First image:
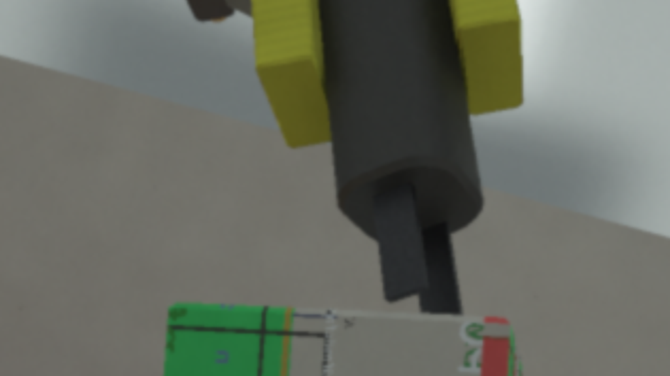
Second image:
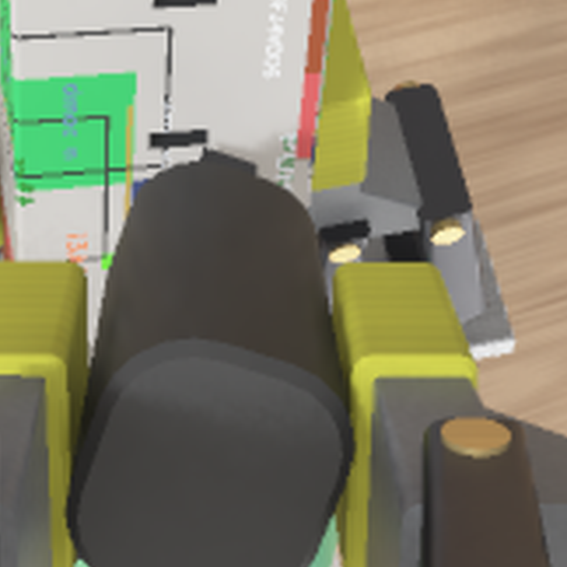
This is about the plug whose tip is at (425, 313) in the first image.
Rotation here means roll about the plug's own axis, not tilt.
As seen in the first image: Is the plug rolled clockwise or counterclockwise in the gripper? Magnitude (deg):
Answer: Counterclockwise, 19°

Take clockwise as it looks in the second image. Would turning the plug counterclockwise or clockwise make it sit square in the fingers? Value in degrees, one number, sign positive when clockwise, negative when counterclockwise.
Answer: -19

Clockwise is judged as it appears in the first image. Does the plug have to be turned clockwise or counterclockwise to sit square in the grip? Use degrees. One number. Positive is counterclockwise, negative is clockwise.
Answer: -19

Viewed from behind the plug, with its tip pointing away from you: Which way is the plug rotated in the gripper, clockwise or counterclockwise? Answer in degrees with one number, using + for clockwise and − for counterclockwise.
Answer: 19
